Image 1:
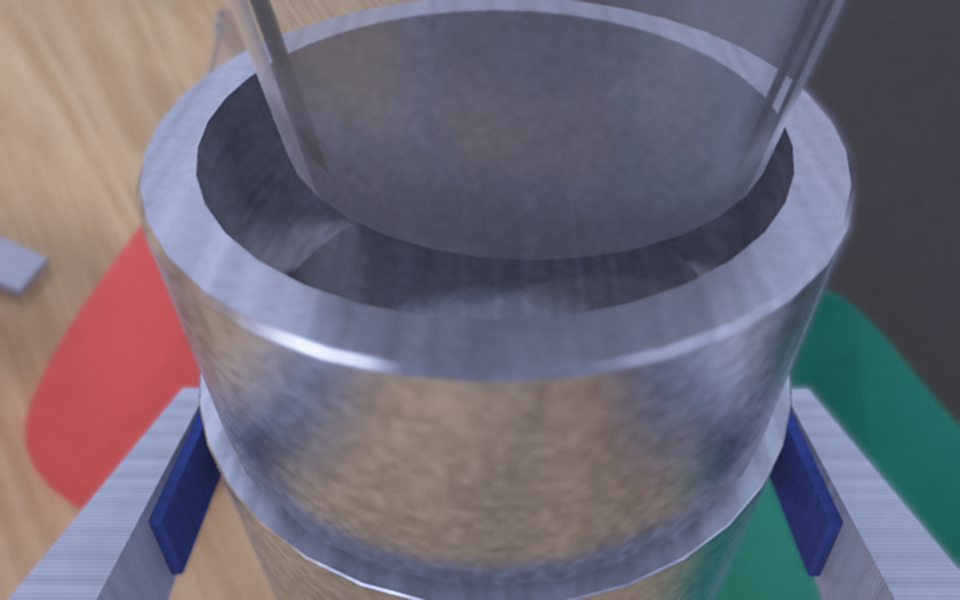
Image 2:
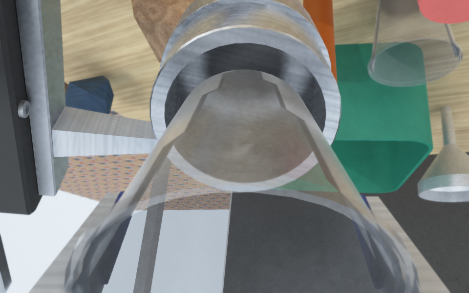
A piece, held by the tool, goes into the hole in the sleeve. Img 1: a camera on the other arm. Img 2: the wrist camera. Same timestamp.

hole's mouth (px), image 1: (494, 120)
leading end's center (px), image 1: (525, 109)
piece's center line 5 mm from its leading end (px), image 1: (527, 39)
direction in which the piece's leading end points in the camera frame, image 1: [0.01, 0.73, 0.68]
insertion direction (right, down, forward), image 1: [0.01, 0.73, 0.68]
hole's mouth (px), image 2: (244, 122)
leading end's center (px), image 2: (243, 130)
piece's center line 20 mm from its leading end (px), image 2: (242, 182)
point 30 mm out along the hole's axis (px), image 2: (243, 207)
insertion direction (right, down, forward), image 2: [0.02, -0.58, 0.82]
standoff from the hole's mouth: 0.7 mm
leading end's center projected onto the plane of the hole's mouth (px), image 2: (243, 129)
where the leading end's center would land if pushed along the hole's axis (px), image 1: (524, 118)
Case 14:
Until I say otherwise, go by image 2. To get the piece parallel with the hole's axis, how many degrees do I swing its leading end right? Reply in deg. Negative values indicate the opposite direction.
0
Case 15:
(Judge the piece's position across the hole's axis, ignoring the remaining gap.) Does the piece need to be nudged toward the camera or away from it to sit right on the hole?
Toward it
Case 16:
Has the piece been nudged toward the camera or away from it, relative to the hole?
Away from it
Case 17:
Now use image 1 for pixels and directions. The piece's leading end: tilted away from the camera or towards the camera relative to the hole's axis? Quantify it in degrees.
0°
